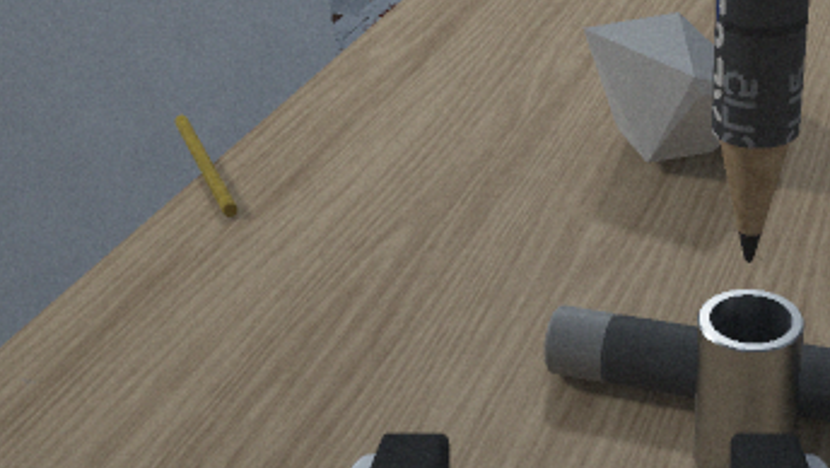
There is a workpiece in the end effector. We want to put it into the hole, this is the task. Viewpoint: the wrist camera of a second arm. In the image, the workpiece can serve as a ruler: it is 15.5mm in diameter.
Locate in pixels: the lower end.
[748, 260]
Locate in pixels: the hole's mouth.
[750, 318]
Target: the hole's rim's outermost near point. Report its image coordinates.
[749, 343]
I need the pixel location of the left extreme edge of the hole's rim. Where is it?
[709, 315]
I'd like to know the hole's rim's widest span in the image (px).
84
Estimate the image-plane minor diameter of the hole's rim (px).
49
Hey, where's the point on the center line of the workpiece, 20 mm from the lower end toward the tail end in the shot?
[753, 166]
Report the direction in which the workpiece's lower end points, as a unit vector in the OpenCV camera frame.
[0.02, 0.86, 0.52]
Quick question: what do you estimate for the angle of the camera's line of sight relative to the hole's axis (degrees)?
54.1
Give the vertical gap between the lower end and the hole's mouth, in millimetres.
11
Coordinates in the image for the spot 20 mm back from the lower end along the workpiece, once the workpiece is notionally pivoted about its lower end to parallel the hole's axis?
[753, 167]
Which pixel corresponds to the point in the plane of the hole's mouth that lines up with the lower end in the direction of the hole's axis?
[746, 308]
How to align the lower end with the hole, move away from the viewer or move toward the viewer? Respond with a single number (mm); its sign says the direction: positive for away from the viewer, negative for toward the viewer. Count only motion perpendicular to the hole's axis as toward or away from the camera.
-3
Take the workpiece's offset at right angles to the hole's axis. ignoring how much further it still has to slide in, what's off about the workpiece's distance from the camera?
it's too far
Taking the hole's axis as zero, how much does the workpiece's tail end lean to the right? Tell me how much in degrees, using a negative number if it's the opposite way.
-0.1
